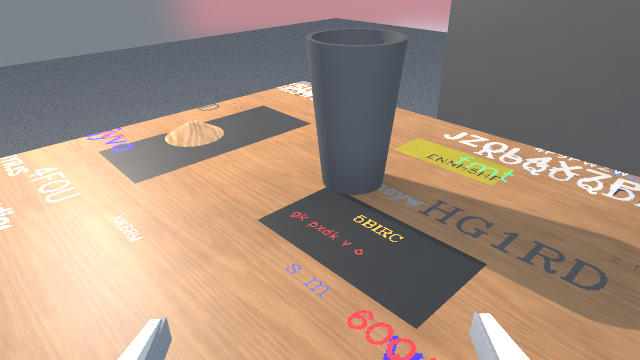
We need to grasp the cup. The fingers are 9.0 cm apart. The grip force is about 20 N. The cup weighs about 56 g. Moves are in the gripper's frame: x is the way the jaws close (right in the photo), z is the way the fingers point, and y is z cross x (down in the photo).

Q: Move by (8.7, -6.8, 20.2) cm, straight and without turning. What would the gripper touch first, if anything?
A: The cup

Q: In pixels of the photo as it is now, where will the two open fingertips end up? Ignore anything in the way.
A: (380, 4) and (520, 3)
